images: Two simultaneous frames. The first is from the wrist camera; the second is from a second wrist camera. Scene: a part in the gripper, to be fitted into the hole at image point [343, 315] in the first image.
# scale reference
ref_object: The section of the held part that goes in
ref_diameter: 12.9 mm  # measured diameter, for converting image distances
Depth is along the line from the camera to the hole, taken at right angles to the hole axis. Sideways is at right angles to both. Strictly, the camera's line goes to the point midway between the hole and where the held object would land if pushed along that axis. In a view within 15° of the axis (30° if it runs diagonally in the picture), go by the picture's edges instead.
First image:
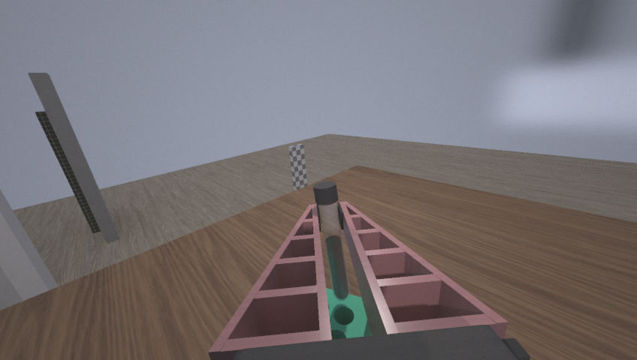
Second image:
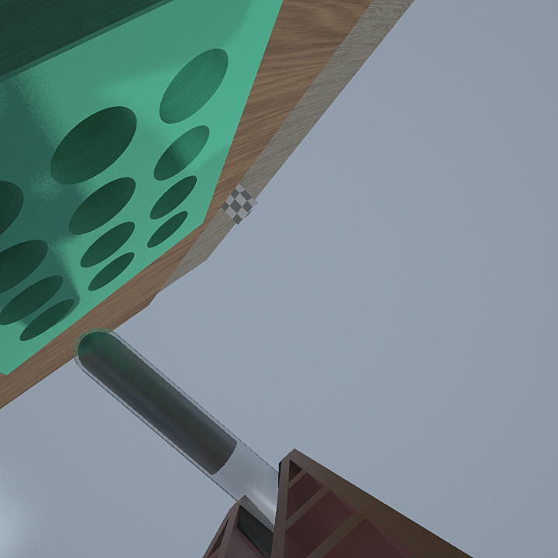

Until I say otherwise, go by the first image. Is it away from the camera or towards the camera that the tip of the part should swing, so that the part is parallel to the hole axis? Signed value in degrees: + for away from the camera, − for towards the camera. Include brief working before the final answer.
If it were straight, the part would be seen about 42° from end-on
It's seen about 47° from end-on
Its tail end leans 47 - 42 = 5° away from the camera, so its tip points towards the camera
Final answer: 5
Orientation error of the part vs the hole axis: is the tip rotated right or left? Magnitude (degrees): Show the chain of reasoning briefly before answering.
Tip at (342, 298)
50 mm back along its center line: (333, 241)
If it were straight, that would be at (339, 243)
The difference has a component of 6.2 px left
At about 1.42 px/mm, that's 6.2 / 1.42 = 4.4 mm
Its tail end leans asin(4.4 / 50) = 5° that way, so its tip points right
Final answer: right, 5°
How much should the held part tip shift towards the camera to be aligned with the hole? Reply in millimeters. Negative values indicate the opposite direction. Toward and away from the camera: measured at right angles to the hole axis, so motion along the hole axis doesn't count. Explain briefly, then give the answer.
The first image: tip at (342, 298), hole at (343, 315)
The second image: tip at (81, 336), hole at (47, 319)
Let g be the gap along the axis, d the offset away from the first image's camera, and s the offset to the right in the first image
s ≈ -0.4 mm
In the first image it looks 11.5 mm out along the axis: 0.63 g + 0.78 d = 11.5
In the second image it looks 8.7 mm out along the axis: 0.96 g + 0.25 d + 0.08 s = 8.7
Solving: g = 6.7 mm, d = 9.4 mm
Final answer: 9.4
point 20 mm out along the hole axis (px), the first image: (342, 294)
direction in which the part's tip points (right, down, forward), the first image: [0.16, 0.95, 0.26]
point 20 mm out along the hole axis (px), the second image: (103, 378)
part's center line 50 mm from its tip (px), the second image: (220, 454)
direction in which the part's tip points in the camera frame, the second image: [-0.74, -0.67, -0.07]
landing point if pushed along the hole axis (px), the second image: (64, 318)
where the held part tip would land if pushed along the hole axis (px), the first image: (342, 304)
